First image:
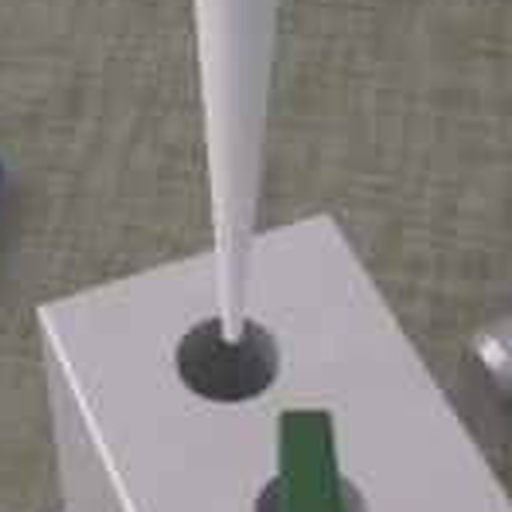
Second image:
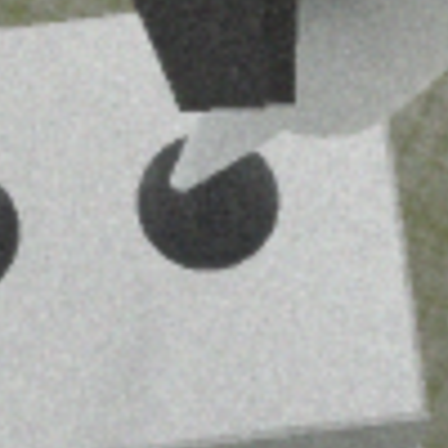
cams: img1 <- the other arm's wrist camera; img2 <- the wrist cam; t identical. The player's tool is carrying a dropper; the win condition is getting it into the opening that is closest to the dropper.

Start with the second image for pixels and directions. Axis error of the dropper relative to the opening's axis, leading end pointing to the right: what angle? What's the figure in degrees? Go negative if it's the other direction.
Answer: -12
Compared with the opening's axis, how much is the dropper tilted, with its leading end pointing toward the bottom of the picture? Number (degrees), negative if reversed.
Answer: -4
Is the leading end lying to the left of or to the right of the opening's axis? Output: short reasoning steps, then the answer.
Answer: Leading end at (181, 180), opening at (208, 201)
Gap along the axis ≈ 7.0 mm
Pushed straight in, it lands at (185, 200)
Its miss has a component of 22.5 px to the left
Scale that way ≈ 11.02 px/mm
Offset = 22.5 / 11.02 = 2.0 mm
So: left
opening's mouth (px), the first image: (228, 358)
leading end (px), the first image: (232, 337)
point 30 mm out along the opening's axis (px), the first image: (229, 194)
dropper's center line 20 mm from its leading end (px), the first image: (234, 198)
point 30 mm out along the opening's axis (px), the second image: (193, 106)
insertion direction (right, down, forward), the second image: [0.01, 0.19, 0.98]
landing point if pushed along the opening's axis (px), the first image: (231, 371)
